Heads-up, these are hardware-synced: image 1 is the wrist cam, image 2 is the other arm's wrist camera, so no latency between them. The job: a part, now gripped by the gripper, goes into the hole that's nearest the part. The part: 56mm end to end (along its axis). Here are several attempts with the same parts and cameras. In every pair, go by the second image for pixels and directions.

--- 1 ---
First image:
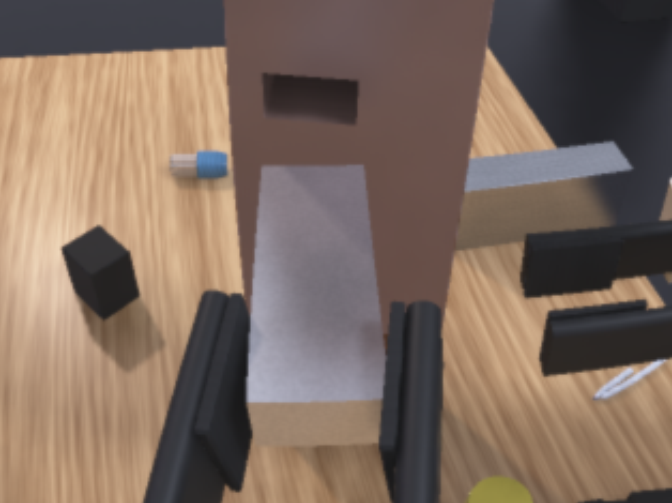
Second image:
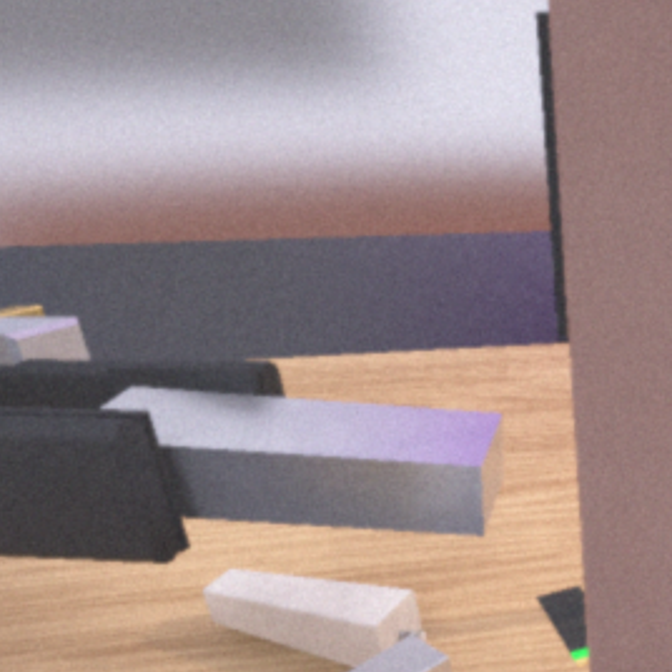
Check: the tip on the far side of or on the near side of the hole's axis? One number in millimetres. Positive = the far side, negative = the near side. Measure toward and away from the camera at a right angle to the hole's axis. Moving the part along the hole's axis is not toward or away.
1
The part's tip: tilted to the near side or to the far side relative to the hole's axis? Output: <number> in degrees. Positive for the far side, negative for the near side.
7
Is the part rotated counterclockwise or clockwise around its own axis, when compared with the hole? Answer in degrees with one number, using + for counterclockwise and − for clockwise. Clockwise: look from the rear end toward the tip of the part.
2
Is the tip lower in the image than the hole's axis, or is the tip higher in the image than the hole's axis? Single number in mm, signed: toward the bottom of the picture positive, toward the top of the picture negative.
8
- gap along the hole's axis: 19 mm

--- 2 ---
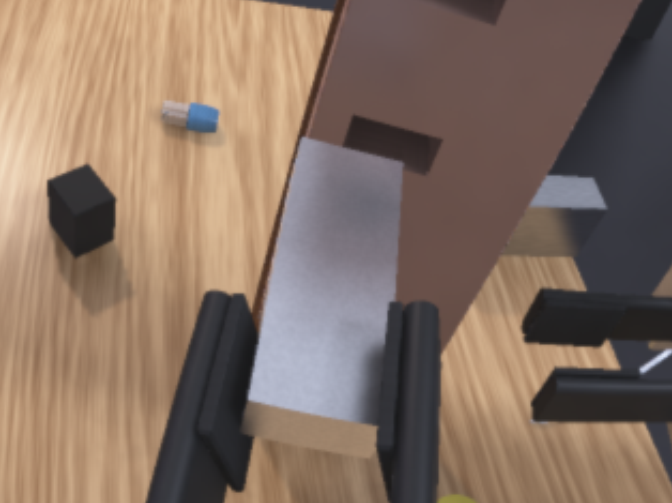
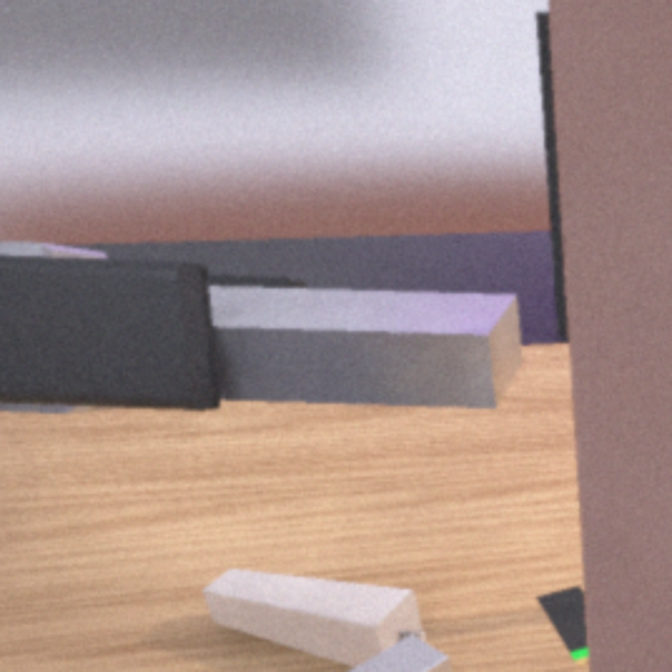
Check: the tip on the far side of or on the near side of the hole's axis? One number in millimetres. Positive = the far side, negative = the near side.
6
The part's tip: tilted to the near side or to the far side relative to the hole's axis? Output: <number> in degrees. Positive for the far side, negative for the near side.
1
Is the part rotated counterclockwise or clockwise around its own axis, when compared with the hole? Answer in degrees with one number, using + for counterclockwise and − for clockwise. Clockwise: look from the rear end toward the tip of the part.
0
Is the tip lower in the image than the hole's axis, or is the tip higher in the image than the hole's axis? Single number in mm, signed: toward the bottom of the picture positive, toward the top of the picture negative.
-10
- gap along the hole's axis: 19 mm

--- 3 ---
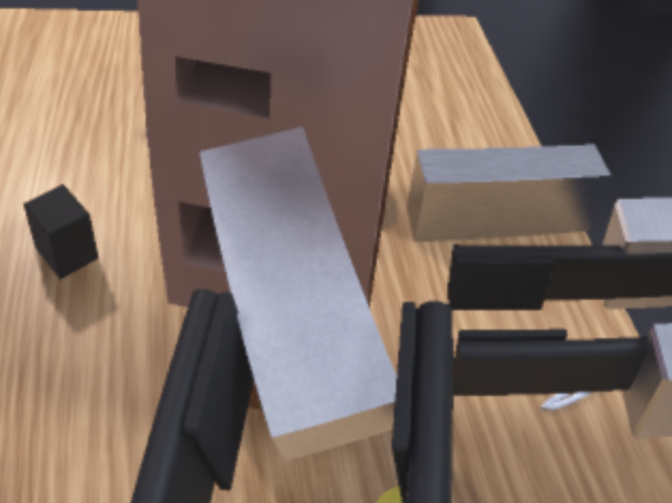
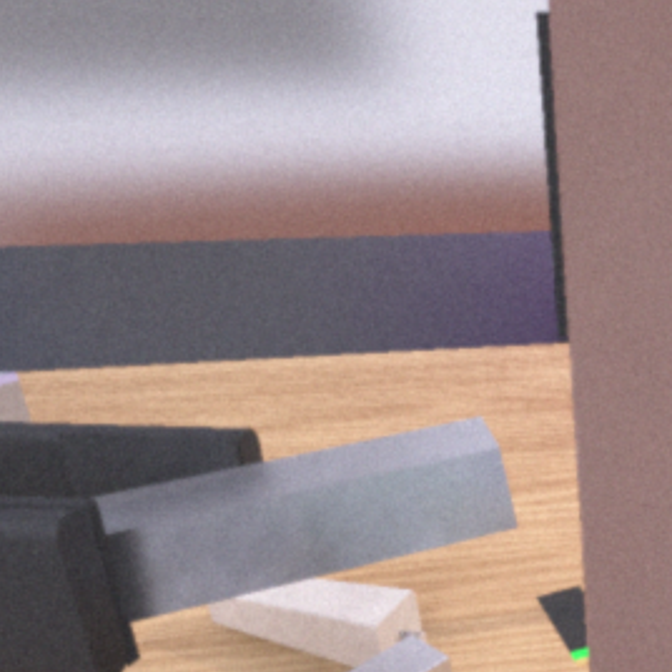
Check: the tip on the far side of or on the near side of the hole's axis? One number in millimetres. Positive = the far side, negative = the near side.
-8
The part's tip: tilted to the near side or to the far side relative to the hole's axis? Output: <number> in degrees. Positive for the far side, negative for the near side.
20
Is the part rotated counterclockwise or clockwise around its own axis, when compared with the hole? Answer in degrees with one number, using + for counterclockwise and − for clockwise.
10
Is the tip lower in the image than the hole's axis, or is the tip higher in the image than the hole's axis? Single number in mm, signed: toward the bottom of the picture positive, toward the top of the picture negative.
7
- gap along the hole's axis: 16 mm

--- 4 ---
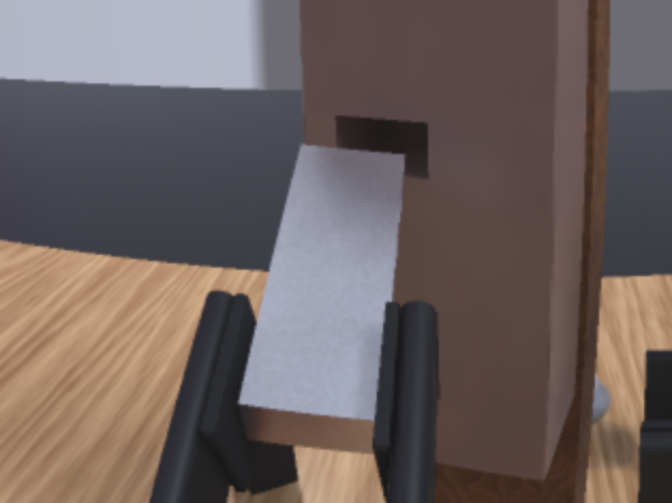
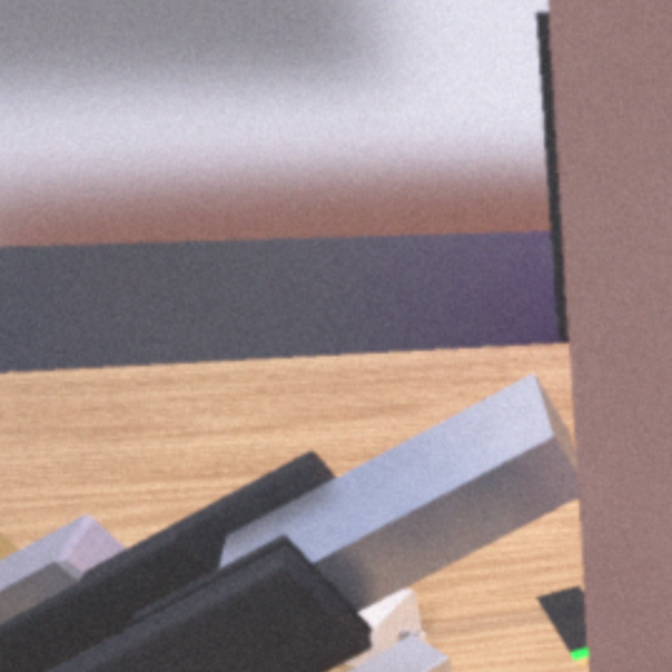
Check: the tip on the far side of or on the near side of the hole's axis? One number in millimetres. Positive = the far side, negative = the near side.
3
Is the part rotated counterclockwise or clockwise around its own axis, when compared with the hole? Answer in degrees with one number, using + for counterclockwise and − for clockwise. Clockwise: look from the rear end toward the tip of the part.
-10
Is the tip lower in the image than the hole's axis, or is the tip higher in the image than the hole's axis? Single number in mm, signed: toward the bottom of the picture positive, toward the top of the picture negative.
2
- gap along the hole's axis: 9 mm
